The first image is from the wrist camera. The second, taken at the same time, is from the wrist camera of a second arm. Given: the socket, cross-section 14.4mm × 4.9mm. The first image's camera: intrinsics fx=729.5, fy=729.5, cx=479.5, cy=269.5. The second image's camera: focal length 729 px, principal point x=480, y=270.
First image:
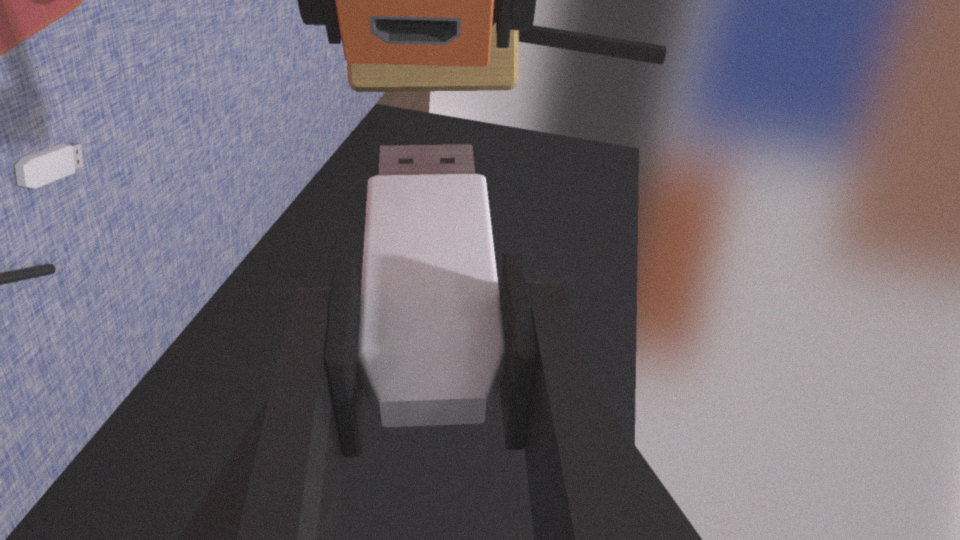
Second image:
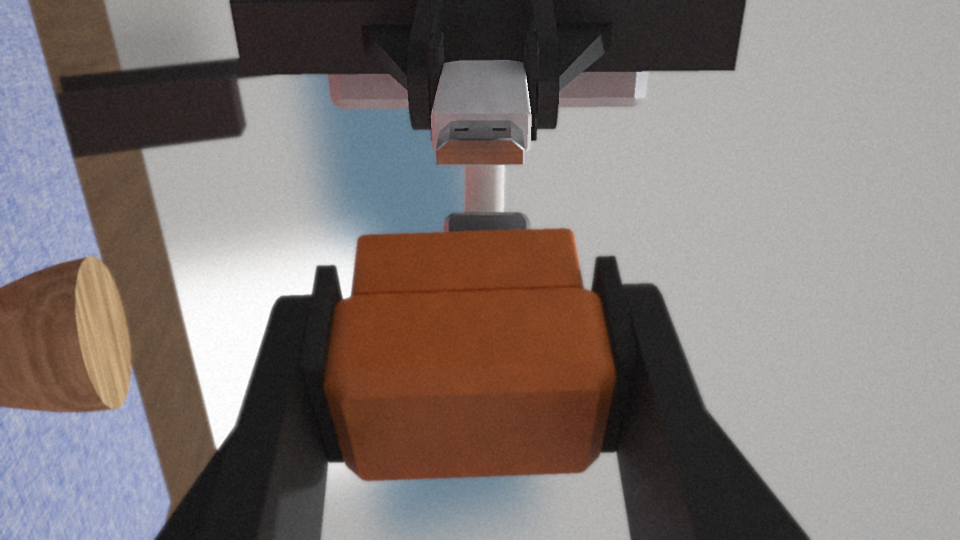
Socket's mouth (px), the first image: x=415, y=30
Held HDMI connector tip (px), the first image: x=426, y=156
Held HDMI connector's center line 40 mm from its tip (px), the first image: x=432, y=362
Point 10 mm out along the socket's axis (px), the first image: x=413, y=72
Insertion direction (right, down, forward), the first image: [-0.01, -0.87, 0.50]
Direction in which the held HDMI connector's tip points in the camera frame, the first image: [-0.07, -0.71, 0.70]
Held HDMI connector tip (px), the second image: x=480, y=152
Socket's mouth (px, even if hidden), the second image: x=467, y=278
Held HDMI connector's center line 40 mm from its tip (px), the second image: x=483, y=81
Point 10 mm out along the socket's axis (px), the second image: x=465, y=226
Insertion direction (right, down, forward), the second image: [0.04, 0.71, -0.71]
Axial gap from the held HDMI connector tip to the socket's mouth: 28.1 mm
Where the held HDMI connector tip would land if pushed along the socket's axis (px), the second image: x=487, y=280
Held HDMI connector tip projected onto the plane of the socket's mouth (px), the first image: x=431, y=28

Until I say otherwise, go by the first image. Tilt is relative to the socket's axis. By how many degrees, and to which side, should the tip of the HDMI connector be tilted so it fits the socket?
2° to the right

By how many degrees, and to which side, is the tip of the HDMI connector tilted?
2° to the left

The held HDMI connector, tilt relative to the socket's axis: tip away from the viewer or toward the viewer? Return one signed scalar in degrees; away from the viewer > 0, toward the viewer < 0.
+15

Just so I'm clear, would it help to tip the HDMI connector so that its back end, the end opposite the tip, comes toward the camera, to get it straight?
No

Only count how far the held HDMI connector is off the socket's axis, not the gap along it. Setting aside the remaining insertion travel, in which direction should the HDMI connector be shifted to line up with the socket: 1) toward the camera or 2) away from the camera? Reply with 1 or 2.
2

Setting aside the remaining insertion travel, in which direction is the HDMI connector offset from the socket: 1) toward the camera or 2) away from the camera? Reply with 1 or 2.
1

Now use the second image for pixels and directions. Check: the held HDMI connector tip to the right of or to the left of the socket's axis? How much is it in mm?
Right, 2.7 mm

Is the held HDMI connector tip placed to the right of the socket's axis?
Yes
